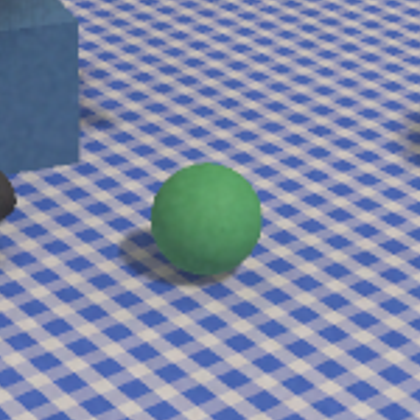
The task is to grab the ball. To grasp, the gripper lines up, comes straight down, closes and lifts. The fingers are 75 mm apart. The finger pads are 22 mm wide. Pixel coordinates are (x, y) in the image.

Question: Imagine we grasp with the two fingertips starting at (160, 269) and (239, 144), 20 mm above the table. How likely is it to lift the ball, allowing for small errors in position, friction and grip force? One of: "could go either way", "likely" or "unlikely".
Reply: could go either way
